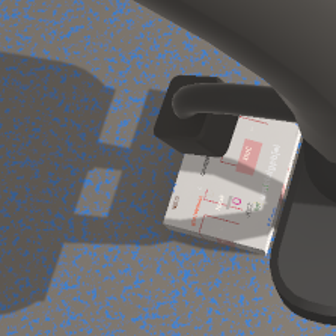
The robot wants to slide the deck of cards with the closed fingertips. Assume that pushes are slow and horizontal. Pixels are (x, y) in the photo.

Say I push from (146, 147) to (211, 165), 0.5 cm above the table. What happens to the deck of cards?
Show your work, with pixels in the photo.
In the photo, it goes mostly right.
The center of mass is at (235, 171).
The push's line passes through the center of mass.
Pushing right, through the center of mass, slides it with almost no turn.
Answer: It slides along with almost no turn.
